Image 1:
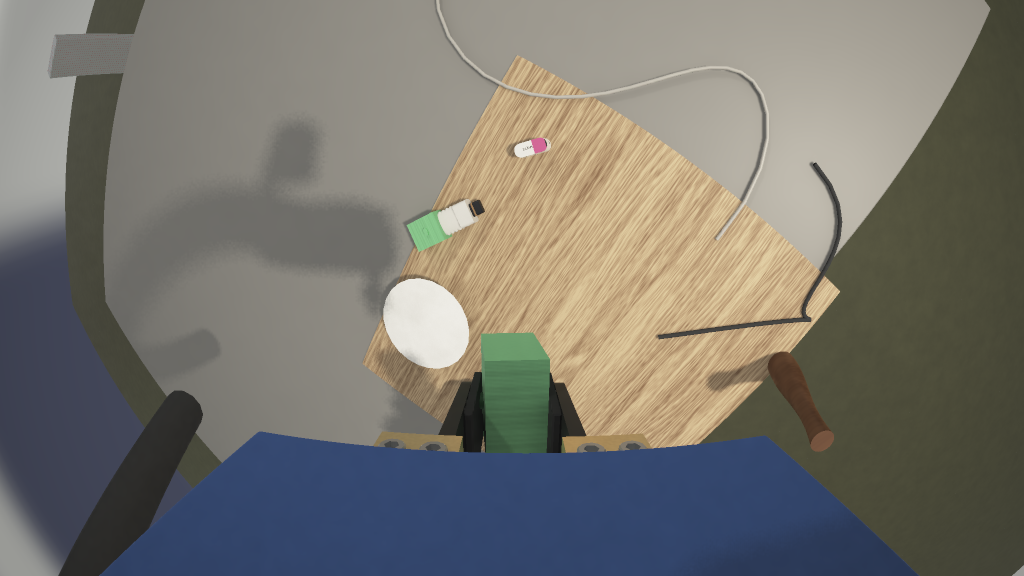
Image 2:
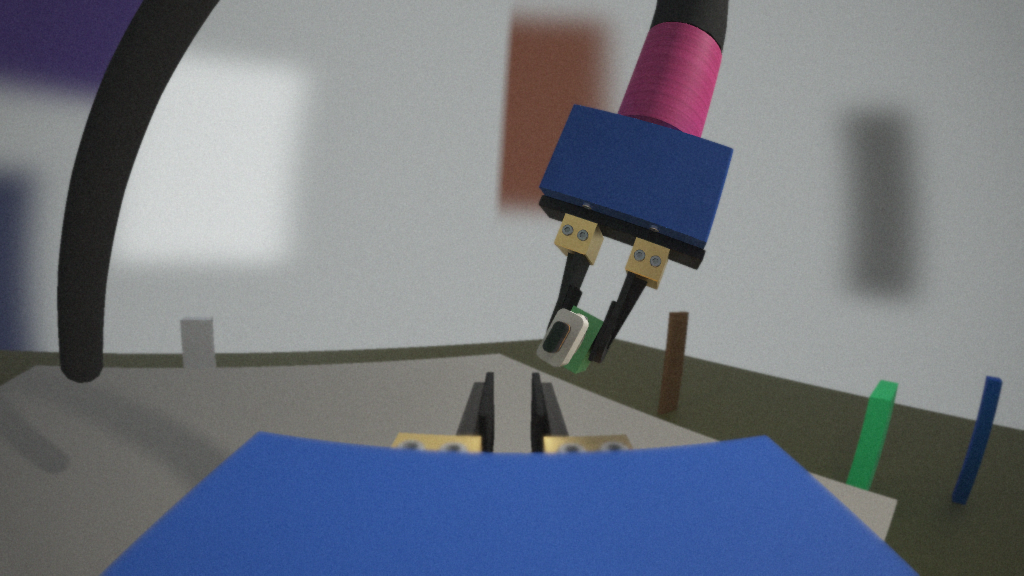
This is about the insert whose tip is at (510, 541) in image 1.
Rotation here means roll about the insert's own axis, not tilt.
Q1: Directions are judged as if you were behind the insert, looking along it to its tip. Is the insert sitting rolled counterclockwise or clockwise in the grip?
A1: Counterclockwise
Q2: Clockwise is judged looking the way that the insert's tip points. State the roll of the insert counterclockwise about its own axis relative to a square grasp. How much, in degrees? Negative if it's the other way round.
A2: 6
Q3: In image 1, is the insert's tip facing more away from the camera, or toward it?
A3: Away
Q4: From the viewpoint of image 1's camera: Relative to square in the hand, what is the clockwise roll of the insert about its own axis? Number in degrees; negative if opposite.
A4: -6
